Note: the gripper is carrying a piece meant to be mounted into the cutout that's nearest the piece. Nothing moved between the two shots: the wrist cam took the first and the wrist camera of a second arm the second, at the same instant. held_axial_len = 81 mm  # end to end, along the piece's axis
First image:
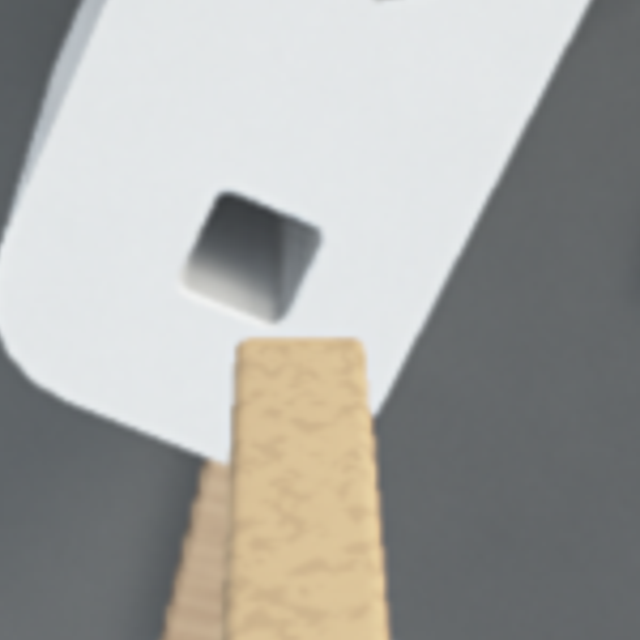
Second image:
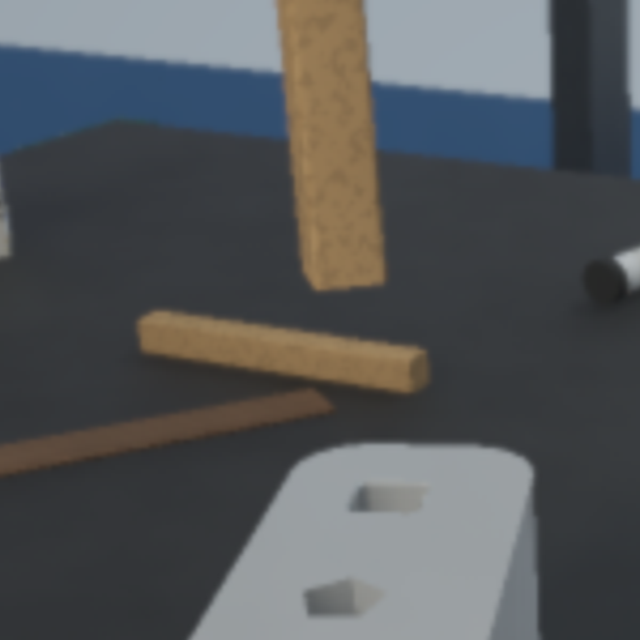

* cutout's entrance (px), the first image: x=250, y=260
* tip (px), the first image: x=300, y=396
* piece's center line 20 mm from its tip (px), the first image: x=302, y=528
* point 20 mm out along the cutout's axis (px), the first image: x=247, y=354
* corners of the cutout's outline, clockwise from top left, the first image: x=220, y=187, x=328, y=232, x=280, y=330, x=174, y=287
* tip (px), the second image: x=344, y=276
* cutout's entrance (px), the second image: x=388, y=496
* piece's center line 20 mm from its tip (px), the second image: x=331, y=126
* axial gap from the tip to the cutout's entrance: 34.9 mm
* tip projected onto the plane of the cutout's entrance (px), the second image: x=365, y=509
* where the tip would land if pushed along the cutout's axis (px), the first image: x=298, y=224

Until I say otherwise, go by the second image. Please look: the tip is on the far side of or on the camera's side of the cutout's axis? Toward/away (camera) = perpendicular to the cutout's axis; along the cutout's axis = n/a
camera's side

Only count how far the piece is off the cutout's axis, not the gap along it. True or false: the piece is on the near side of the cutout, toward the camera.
True

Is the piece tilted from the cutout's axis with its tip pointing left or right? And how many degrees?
0 deg

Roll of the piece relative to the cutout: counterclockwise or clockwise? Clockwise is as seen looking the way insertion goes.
counterclockwise

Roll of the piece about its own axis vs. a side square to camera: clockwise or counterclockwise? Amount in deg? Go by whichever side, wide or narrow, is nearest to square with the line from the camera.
Hard to tell from this view: somewhere between 6 deg clockwise and 22 deg counterclockwise. I'd look again from closer, or from another side.
